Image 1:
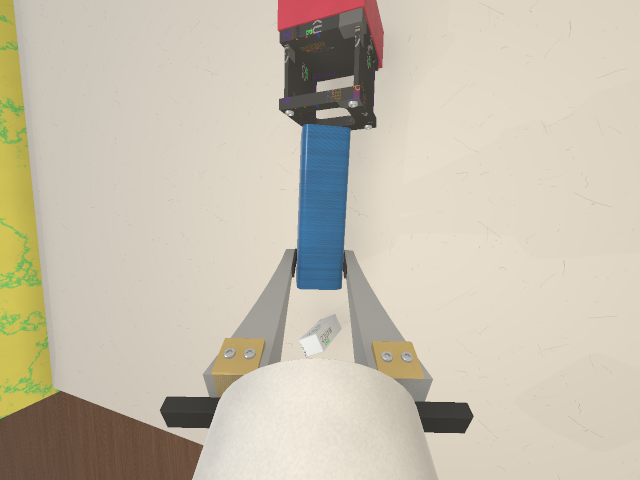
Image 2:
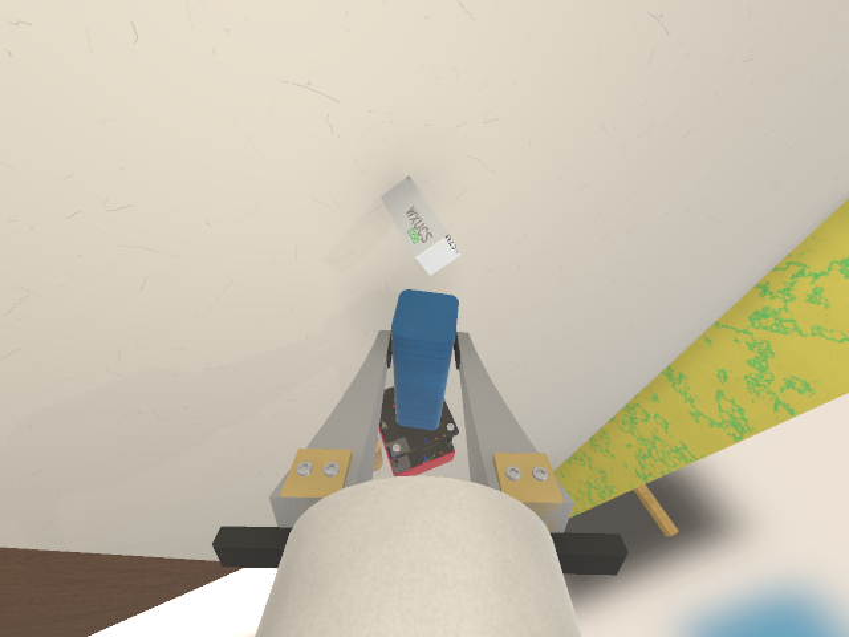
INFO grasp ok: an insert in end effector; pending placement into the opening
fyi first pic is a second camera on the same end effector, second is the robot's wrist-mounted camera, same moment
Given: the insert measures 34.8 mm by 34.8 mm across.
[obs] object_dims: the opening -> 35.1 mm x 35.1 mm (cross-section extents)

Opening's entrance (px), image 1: [329, 119]
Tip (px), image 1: [324, 132]
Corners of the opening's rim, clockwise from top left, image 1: [297, 113], [344, 106], [357, 124], [316, 128]
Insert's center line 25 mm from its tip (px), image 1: [323, 166]
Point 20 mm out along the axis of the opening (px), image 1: [328, 146]
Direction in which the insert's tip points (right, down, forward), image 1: [0.05, -0.99, -0.12]
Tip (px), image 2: [419, 407]
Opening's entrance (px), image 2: [415, 413]
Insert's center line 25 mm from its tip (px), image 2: [420, 393]
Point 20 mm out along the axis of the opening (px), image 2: [415, 403]
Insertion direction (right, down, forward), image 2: [-0.02, 0.61, 0.79]
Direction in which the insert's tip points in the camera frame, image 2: [-0.04, 0.64, 0.77]
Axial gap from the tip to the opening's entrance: 10 mm
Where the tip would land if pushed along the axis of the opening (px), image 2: [419, 412]
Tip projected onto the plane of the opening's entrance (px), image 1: [324, 119]

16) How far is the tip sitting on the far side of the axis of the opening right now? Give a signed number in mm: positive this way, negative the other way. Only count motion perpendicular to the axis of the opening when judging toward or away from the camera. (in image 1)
1

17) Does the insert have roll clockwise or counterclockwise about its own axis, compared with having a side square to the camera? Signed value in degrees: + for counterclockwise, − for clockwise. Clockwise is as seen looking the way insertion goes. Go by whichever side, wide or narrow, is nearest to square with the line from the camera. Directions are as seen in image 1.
-8

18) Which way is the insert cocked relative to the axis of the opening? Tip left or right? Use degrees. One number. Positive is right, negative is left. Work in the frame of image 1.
1

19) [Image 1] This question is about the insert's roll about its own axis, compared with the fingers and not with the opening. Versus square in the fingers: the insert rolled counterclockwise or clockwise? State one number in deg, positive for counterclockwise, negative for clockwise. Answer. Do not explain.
-7

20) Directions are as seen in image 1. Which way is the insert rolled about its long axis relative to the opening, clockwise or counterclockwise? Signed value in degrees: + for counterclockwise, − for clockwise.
-30

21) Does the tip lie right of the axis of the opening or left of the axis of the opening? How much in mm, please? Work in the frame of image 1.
3 mm left

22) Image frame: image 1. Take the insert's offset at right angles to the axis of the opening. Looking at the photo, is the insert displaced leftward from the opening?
Yes

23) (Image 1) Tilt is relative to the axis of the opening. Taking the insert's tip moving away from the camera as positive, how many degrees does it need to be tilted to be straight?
2°
